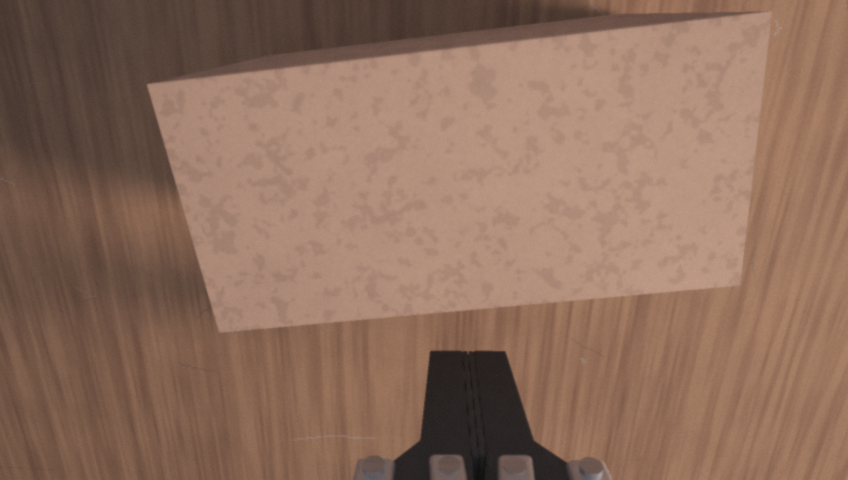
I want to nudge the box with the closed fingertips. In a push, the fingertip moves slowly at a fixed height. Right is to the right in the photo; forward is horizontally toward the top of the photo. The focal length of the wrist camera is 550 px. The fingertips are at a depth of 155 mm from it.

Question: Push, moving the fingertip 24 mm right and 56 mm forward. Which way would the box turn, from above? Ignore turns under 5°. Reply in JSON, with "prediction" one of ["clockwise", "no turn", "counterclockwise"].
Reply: {"prediction": "counterclockwise"}

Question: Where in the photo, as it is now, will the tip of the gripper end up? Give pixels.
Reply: (574, 183)

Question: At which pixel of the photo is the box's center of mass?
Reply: (454, 145)

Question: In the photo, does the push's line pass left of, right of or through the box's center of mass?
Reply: Right of it
